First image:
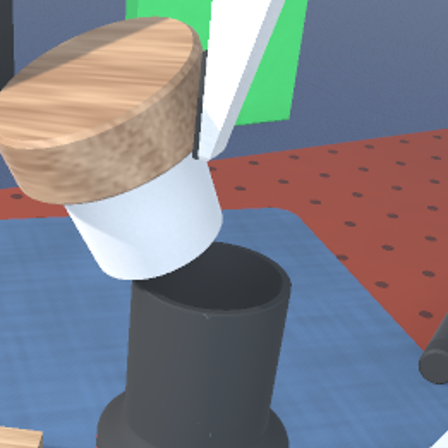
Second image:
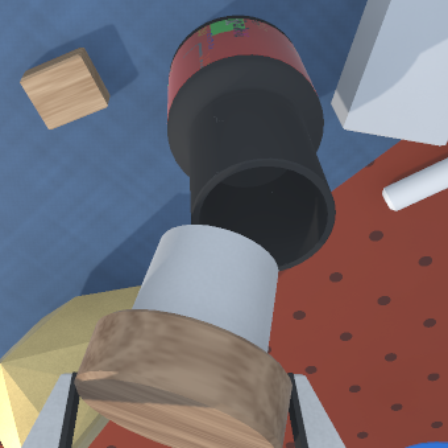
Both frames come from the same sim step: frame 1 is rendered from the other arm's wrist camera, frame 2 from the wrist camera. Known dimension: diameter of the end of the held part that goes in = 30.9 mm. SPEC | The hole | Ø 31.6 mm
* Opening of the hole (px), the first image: (212, 274)
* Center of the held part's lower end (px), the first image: (158, 235)
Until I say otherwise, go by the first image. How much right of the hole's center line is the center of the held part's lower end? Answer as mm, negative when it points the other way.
-13
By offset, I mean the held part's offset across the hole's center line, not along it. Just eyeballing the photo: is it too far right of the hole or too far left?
It's too far left.
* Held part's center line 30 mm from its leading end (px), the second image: (183, 384)
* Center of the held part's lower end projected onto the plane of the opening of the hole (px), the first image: (156, 269)
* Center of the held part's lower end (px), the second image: (217, 259)
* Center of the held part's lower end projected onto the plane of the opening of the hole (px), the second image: (215, 237)
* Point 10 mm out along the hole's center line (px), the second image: (268, 247)
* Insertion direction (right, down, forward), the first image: [-0.09, 0.79, 0.61]
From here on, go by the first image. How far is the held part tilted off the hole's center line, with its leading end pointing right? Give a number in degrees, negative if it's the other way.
23
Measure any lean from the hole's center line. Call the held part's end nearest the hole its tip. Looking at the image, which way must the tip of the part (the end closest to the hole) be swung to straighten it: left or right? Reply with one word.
left
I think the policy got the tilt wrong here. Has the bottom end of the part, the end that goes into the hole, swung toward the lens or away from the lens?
away
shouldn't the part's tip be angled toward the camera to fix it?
yes
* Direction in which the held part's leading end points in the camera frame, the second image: [0.29, -0.74, 0.61]
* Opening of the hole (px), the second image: (263, 220)
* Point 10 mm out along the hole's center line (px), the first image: (217, 233)
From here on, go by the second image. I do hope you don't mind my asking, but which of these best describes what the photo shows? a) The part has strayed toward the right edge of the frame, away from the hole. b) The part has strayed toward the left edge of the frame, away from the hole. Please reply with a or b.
b
